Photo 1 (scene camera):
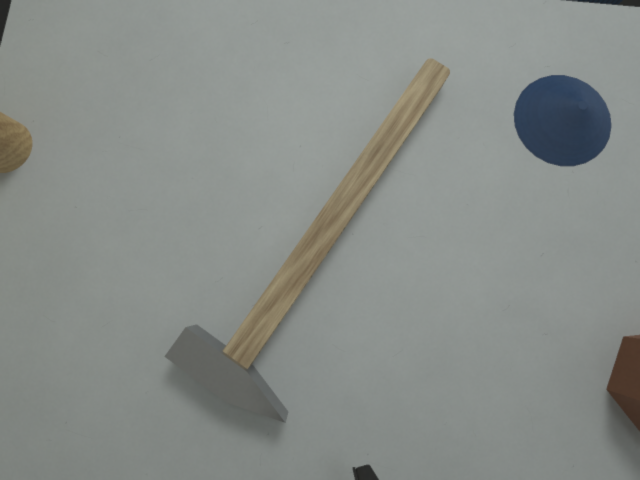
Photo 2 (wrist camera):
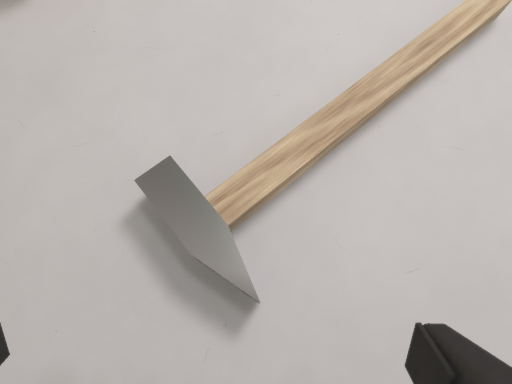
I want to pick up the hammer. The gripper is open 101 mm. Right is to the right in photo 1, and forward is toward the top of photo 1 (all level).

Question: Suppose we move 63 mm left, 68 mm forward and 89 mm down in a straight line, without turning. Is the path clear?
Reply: No
